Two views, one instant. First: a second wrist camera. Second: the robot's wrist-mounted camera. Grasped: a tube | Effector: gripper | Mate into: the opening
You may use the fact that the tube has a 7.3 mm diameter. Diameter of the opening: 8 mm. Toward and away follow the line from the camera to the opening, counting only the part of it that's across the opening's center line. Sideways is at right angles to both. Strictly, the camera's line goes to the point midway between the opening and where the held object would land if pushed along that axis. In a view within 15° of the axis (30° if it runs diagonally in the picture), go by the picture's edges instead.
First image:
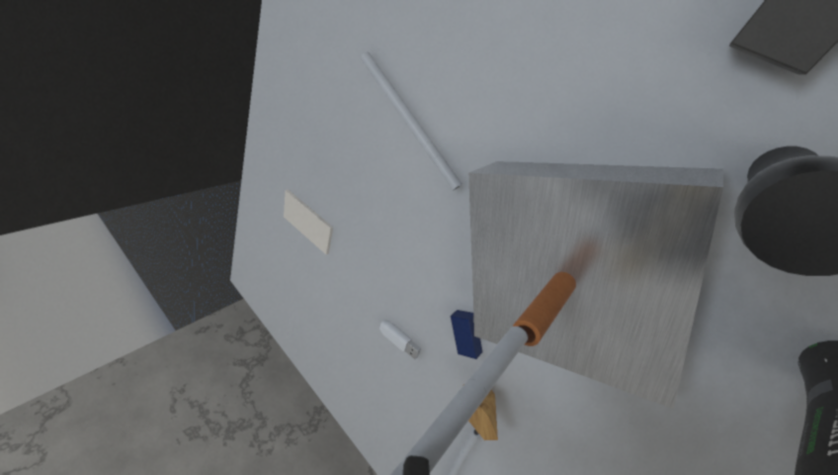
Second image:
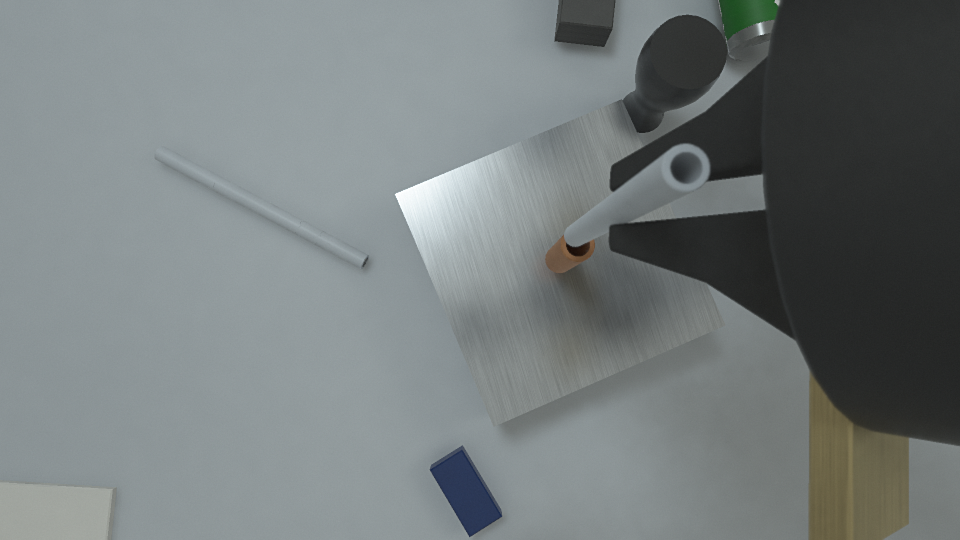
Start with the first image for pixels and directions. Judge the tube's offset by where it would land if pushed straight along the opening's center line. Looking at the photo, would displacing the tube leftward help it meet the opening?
No
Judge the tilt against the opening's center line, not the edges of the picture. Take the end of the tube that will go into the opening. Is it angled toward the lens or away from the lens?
Toward the lens
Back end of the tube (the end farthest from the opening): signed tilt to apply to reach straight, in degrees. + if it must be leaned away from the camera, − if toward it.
-2.7°
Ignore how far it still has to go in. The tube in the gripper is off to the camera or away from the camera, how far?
To the camera, 2.2 mm.
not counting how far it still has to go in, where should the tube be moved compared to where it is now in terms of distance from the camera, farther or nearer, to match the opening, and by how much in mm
farther, 2.2 mm
